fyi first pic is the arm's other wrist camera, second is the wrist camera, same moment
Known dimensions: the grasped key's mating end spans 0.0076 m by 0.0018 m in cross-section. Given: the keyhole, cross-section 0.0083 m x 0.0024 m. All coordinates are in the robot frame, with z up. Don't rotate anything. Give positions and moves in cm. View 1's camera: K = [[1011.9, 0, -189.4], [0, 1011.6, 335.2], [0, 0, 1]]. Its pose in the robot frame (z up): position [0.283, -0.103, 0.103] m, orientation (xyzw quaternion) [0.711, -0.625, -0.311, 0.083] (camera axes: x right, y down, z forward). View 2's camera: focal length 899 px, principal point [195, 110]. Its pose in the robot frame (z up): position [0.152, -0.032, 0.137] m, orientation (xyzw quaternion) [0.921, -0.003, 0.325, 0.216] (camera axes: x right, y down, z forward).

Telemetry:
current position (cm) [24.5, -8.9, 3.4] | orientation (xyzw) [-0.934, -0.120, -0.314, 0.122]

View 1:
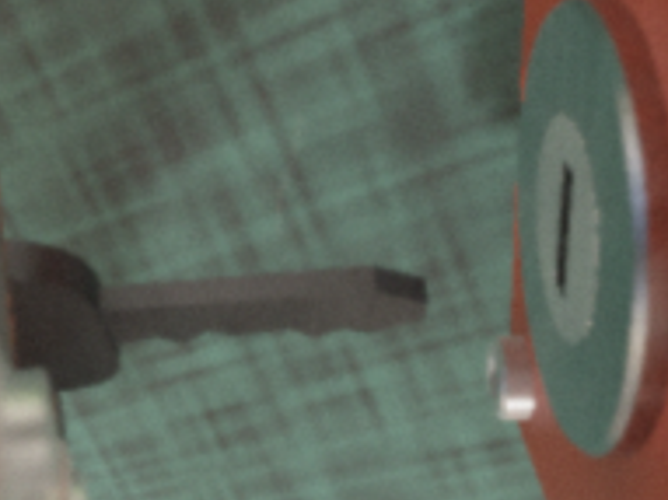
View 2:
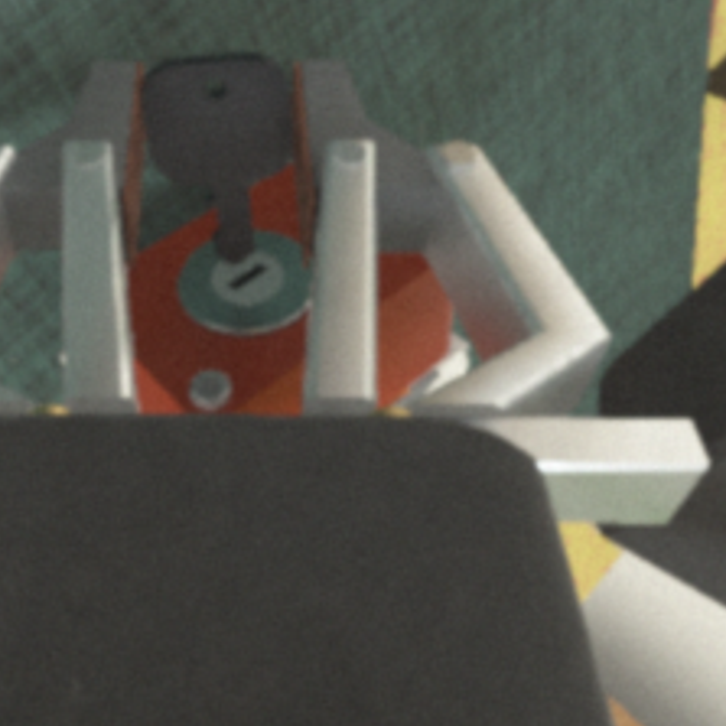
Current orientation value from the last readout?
[-0.934, -0.120, -0.314, 0.122]
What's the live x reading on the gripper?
24.5 cm
